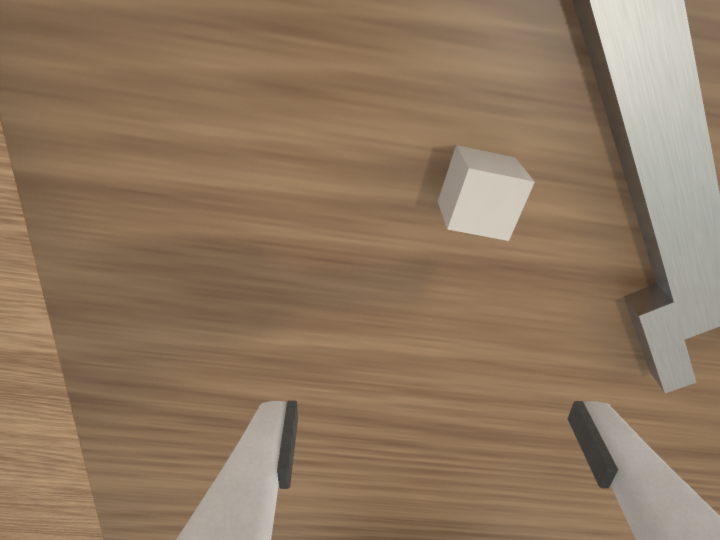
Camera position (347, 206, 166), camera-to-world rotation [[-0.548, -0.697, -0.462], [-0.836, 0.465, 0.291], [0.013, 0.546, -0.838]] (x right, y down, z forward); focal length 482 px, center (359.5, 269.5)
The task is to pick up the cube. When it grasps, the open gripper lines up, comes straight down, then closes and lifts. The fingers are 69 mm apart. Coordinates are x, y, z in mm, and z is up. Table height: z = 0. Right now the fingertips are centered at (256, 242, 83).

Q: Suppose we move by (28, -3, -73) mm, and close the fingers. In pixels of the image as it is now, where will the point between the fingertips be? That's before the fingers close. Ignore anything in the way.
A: (374, 195)

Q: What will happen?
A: A finger hits the cube on the way in.
